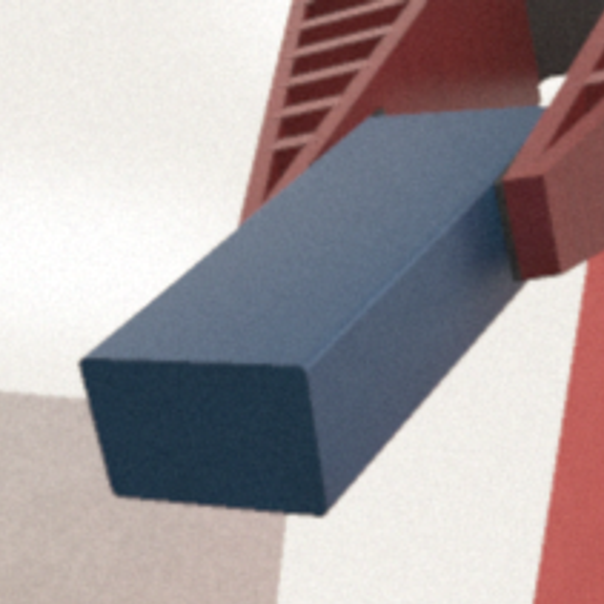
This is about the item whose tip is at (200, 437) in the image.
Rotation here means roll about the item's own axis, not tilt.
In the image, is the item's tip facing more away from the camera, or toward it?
toward
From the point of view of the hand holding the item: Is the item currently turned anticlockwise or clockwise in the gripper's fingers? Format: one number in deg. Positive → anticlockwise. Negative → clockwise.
7.0
